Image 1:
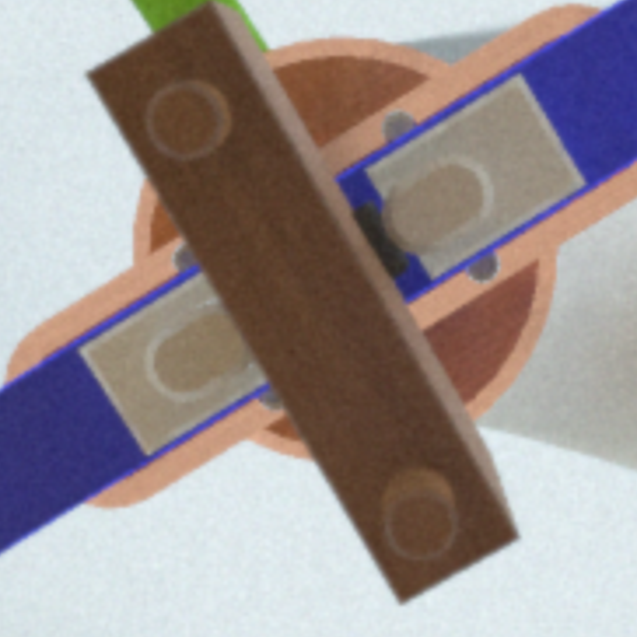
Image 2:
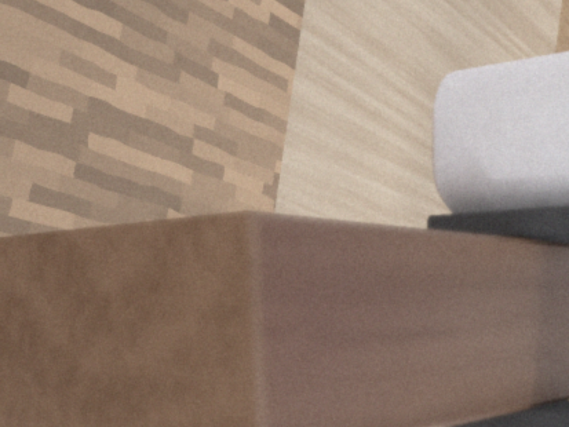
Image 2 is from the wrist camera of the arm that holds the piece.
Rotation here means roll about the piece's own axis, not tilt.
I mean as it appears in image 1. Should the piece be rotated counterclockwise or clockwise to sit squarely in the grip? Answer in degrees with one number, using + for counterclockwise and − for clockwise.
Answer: +2
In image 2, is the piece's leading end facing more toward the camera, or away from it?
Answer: away
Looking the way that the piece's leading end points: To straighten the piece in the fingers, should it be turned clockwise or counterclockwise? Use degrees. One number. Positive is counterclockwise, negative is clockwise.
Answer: -2
